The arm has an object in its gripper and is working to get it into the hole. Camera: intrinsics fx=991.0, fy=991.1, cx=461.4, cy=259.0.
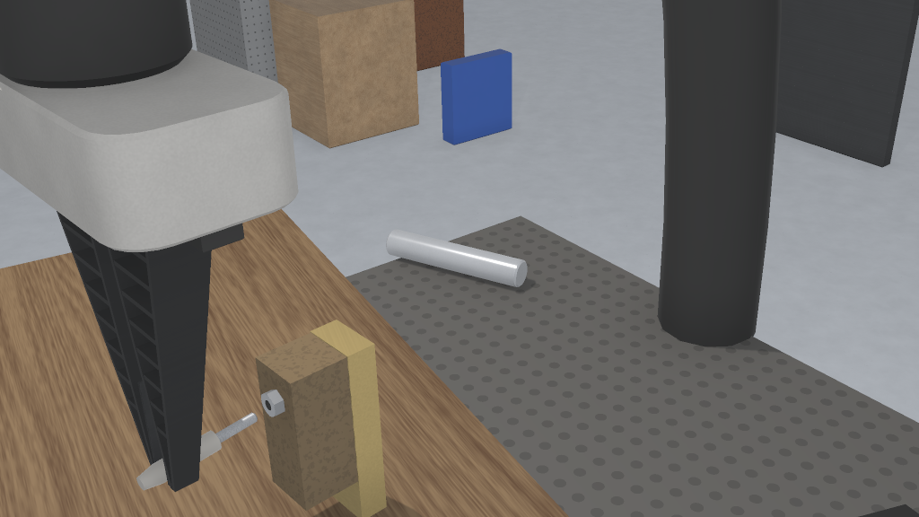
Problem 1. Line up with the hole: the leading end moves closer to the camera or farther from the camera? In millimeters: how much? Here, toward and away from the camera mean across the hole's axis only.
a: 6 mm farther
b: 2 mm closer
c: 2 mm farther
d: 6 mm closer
c
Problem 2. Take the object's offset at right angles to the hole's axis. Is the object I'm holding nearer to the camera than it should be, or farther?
It's nearer than it should be.
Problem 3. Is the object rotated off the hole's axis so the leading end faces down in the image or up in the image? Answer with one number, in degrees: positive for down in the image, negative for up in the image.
-4
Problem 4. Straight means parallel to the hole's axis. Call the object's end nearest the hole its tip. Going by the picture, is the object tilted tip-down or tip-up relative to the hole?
tip-up
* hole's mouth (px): [268, 405]
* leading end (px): [255, 416]
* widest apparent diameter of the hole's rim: 11 px
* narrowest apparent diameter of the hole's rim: 4 px
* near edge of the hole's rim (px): [270, 404]
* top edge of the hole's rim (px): [265, 400]
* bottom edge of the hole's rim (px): [270, 410]
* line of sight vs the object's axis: 69°
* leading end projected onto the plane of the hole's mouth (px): [271, 408]
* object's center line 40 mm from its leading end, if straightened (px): [159, 462]
